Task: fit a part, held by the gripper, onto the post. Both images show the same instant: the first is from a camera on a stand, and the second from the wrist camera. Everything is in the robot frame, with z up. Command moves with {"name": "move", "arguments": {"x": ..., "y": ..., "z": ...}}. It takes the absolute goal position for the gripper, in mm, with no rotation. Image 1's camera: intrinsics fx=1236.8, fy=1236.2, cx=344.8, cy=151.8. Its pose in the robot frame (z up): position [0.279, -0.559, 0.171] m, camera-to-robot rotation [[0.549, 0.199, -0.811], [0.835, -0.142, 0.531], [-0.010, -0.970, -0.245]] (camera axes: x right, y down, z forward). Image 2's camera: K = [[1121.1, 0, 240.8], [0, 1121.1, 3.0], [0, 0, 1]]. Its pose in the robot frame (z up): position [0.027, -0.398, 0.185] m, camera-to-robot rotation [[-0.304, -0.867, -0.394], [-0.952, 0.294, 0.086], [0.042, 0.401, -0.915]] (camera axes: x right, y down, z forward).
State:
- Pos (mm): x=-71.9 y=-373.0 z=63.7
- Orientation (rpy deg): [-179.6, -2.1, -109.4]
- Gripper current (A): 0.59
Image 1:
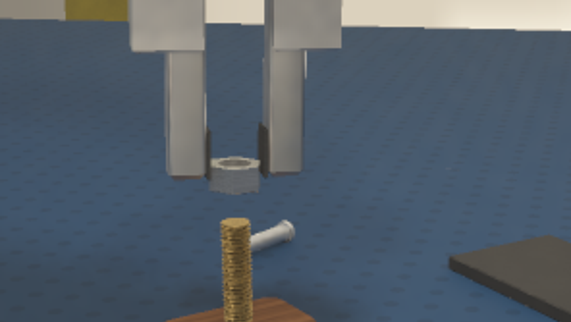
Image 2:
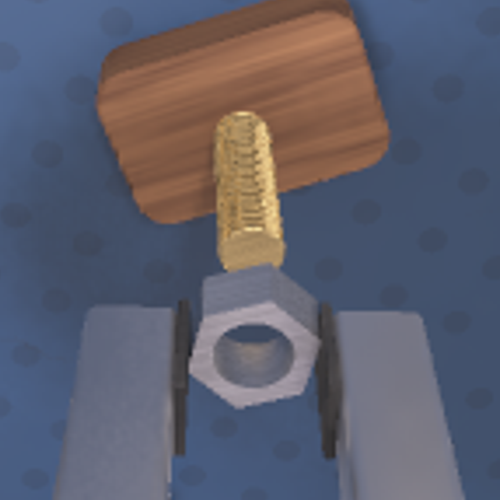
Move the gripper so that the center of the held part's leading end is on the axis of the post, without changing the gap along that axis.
{"name": "move", "arguments": {"x": -70.4, "y": -374.0, "z": 63.7}}
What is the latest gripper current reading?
0.59 A
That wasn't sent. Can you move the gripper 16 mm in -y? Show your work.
Now at x=-71.9 y=-373.0 z=63.7
Move by x=0.0 y=-16.0 z=0.0
x: -71.9 + 0.0 = -71.9
y: -373.0 - 16.0 = -389.0
z: 63.7 + 0.0 = 63.7
So: {"name": "move", "arguments": {"x": -71.9, "y": -389.0, "z": 63.7}}
